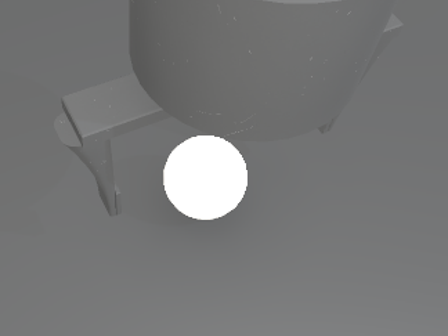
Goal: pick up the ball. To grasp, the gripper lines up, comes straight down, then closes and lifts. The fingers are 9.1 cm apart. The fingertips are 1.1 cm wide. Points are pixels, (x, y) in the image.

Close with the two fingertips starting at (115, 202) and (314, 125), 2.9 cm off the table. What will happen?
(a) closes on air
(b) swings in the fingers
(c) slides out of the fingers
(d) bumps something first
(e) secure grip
c
